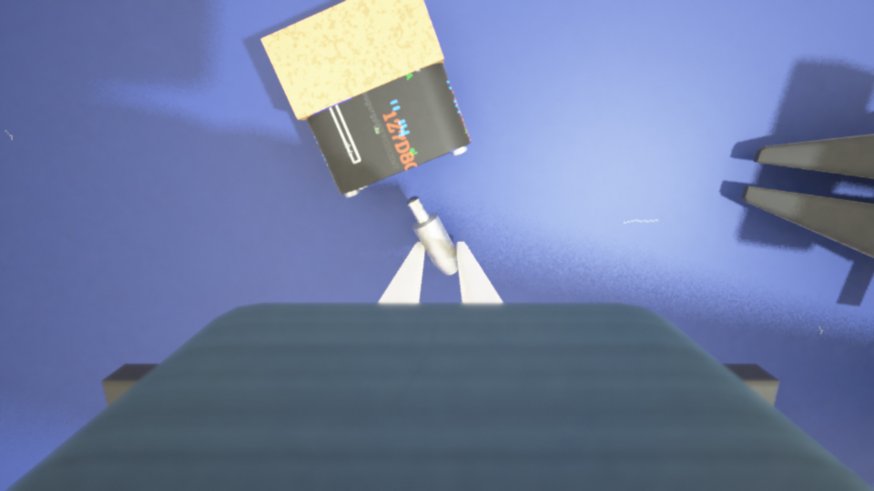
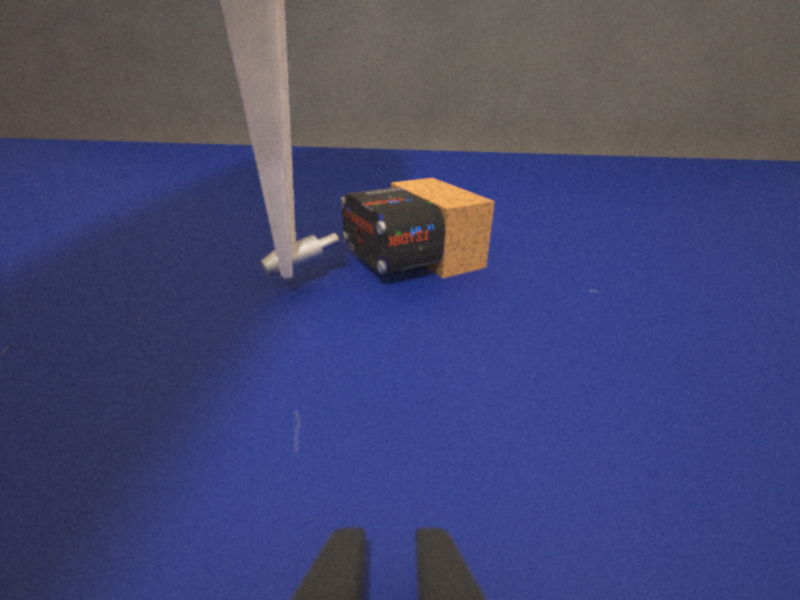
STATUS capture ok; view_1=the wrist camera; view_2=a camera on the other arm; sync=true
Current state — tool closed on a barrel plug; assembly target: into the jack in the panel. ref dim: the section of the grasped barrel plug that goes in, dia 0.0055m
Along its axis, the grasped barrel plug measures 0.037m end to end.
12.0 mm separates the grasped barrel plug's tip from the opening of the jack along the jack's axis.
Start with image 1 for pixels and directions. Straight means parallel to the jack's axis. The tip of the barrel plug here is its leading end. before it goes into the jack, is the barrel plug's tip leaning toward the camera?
yes
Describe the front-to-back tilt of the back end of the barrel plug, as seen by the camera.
Leaning away from the camera
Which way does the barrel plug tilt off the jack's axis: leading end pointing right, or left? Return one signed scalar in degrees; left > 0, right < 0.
+7
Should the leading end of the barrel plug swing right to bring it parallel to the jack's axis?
yes
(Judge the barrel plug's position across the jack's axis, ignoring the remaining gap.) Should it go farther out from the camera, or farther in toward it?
Farther out from the camera, 1.4 mm.
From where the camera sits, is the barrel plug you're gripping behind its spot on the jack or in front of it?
In front
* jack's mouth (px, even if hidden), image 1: (397, 171)
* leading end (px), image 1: (412, 198)
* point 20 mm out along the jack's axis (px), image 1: (416, 217)
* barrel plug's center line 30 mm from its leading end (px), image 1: (445, 257)
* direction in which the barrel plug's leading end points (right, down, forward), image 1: [-0.45, -0.79, -0.41]
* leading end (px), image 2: (337, 237)
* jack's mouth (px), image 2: (359, 235)
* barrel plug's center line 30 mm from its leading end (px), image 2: (279, 262)
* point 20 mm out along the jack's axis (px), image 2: (320, 242)
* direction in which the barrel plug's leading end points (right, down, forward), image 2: [0.81, -0.43, 0.40]
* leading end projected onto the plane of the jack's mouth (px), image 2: (360, 233)
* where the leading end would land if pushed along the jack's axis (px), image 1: (400, 170)
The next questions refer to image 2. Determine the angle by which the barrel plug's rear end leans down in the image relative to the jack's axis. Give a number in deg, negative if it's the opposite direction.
+12
